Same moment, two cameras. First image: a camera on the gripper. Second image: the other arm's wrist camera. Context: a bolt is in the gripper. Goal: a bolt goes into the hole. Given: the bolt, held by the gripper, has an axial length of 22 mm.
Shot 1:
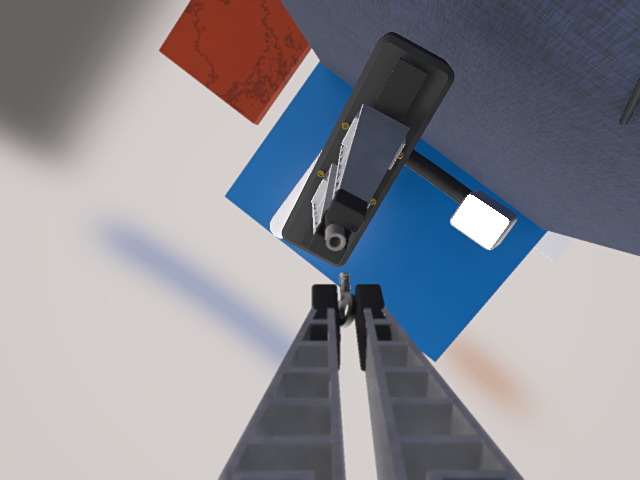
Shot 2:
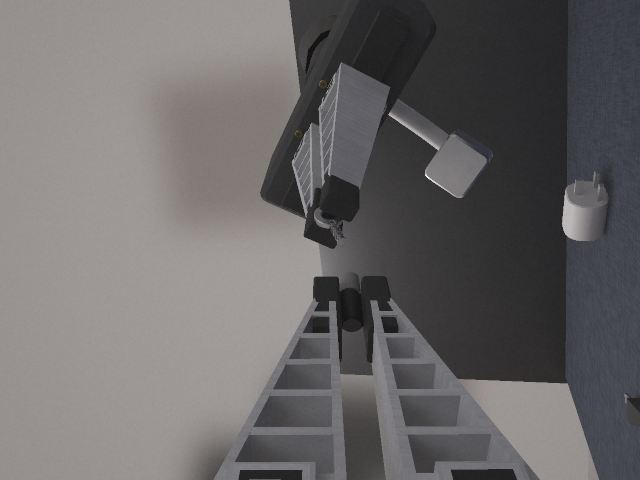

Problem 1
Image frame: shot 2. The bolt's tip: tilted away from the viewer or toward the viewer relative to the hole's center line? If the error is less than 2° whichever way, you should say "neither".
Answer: away
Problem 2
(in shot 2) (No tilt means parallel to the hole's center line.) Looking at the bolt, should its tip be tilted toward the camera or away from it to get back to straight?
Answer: toward
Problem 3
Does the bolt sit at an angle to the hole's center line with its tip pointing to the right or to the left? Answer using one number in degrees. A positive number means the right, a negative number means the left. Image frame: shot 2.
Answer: +18
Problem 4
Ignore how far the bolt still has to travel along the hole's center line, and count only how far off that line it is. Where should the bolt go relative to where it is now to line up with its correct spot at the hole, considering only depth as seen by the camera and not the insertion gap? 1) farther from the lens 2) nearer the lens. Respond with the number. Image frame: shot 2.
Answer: 1
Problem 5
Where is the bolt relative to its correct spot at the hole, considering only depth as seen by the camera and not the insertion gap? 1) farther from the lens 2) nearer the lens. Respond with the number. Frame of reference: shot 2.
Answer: 2
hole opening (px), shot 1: [335, 242]
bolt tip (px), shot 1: [344, 275]
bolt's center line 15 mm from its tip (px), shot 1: [346, 308]
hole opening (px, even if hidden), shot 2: [348, 279]
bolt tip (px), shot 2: [341, 241]
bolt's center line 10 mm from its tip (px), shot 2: [333, 225]
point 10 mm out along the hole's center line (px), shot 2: [347, 263]
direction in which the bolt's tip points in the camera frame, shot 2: [0.32, 0.68, -0.66]
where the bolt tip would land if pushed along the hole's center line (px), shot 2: [343, 271]
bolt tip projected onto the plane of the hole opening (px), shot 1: [342, 250]
